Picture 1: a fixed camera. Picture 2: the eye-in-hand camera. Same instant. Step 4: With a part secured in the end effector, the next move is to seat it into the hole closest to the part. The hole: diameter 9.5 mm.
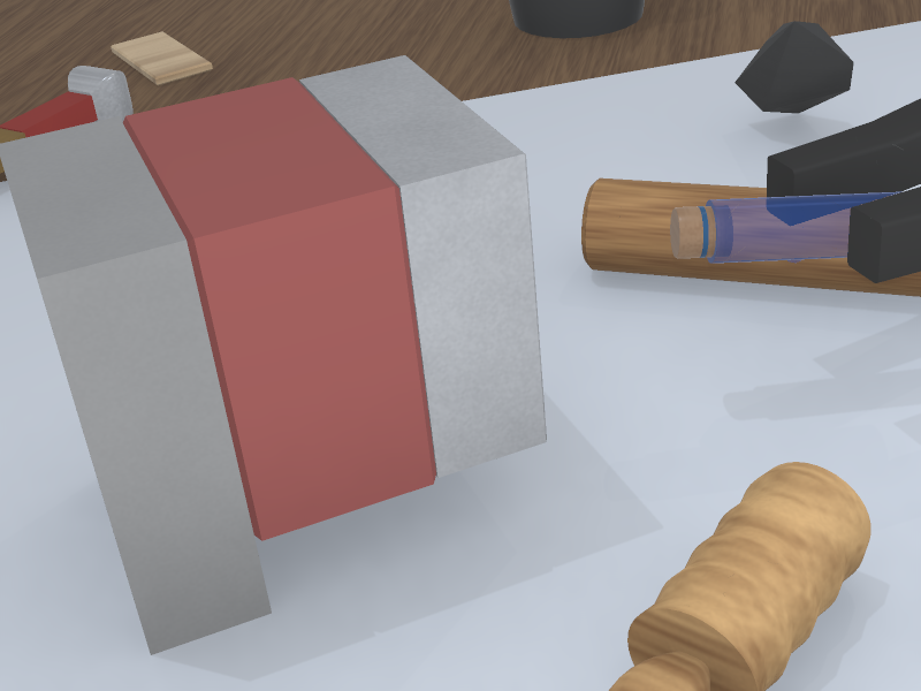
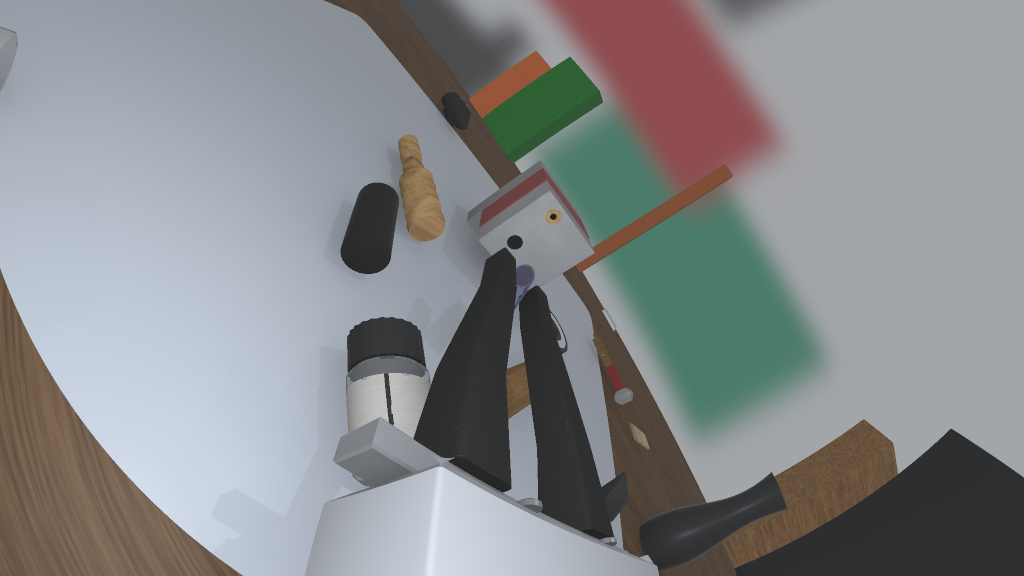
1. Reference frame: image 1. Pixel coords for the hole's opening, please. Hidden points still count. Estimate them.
(504, 316)
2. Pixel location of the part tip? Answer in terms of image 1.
(674, 233)
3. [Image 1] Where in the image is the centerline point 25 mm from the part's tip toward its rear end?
(816, 227)
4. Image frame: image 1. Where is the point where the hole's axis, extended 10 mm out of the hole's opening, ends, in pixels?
(558, 300)
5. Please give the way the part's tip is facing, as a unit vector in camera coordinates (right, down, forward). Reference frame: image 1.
[-1.00, 0.04, -0.03]
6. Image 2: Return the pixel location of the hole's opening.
(514, 242)
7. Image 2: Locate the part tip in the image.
(526, 272)
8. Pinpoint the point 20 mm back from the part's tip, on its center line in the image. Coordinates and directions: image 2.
(517, 284)
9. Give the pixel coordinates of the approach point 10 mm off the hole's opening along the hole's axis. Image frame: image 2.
(515, 250)
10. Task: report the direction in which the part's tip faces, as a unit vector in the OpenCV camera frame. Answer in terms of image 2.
[0.25, -0.32, 0.91]
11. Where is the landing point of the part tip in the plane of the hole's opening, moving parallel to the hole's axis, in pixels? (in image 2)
(524, 242)
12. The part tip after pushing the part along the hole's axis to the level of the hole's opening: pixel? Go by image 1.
(494, 285)
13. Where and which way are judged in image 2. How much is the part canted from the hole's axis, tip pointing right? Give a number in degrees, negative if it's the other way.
14
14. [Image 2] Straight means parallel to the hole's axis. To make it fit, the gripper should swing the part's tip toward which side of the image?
Left
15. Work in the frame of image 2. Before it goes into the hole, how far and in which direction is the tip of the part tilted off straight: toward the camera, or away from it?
14° away from the camera
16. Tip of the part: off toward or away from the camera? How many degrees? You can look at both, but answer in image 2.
Away, 14°
